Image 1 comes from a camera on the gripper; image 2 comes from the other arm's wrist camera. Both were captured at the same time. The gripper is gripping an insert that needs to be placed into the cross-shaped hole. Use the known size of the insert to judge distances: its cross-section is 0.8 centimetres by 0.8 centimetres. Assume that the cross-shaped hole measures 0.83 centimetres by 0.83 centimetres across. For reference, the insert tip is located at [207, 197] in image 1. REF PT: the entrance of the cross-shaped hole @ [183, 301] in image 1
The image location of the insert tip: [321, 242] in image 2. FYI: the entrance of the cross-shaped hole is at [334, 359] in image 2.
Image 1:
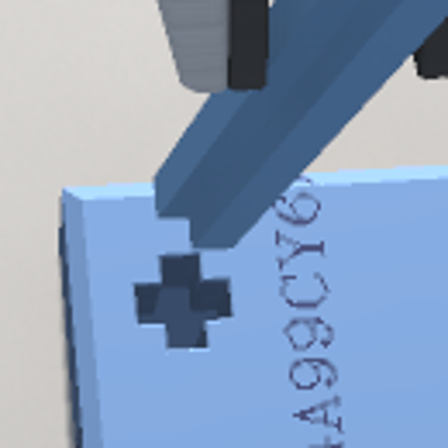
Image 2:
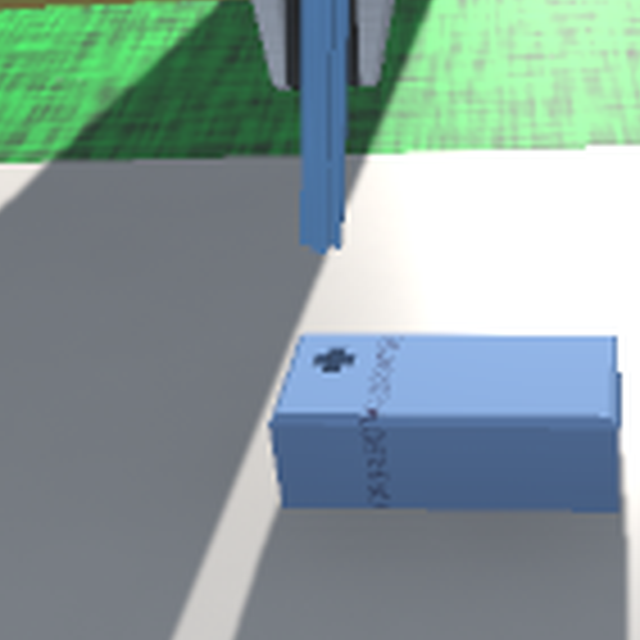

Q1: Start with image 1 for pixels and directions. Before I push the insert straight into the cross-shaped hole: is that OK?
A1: No. Swing the insert's top 7° left, pivoting on its tip. Shift the insert 2.2 mm down in the image. Then push it straight in.
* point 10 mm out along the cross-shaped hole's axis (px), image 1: [192, 275]
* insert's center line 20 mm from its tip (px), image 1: [271, 116]
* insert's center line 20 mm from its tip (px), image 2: [323, 152]
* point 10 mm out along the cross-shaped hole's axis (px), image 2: [328, 318]
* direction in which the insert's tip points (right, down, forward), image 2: [-0.08, 0.83, 0.55]
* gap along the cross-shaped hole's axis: 26.4 mm
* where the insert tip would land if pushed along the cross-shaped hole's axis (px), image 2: [336, 353]
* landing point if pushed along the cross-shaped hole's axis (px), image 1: [182, 277]
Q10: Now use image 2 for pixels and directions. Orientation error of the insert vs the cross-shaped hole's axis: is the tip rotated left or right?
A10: left
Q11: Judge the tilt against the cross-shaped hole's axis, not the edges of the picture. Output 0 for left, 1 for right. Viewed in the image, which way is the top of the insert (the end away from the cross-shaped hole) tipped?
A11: 1
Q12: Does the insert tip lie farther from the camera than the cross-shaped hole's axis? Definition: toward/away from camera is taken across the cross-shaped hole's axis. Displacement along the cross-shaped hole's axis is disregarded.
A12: yes
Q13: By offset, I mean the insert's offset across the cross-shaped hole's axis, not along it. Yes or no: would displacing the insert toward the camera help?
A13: Yes
